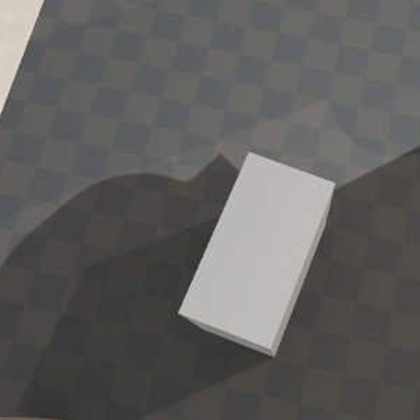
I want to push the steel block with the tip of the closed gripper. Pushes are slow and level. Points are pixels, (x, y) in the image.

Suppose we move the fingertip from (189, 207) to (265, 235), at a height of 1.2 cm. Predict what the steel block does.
It slides, and turns clockwise by about 25° (seen from above).
